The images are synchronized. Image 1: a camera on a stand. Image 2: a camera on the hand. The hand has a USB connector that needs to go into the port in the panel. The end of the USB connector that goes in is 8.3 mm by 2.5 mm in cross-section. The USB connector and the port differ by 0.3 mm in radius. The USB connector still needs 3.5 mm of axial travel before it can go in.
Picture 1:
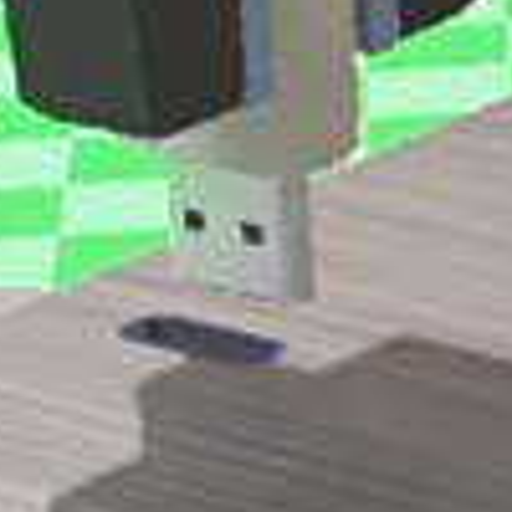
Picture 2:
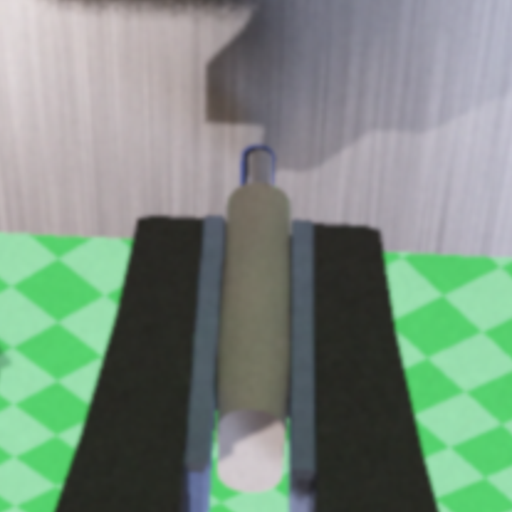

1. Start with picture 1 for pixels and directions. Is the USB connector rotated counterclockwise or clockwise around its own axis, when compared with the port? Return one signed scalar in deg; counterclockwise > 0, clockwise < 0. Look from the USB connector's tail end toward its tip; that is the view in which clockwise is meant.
0.0

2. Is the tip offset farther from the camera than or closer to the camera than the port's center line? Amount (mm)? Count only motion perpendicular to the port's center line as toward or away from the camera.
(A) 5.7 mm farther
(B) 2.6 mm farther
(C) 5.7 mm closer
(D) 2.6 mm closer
D

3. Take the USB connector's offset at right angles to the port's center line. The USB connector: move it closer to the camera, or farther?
Farther

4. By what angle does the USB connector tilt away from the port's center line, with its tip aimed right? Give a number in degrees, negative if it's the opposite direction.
0.0

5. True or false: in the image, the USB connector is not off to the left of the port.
True

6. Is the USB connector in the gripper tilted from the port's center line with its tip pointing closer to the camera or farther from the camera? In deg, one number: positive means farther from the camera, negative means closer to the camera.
0.0
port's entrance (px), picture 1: (202,340)
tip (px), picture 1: (246,286)
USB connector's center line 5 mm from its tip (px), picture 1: (238,185)
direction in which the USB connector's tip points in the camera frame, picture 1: [0.07, 0.90, 0.42]
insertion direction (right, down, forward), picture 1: [0.07, 0.90, 0.42]
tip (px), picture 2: (259,176)
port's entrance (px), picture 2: (257,176)
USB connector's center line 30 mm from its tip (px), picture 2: (251,430)
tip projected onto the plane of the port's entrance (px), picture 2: (260,153)
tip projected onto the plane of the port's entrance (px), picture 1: (252,356)
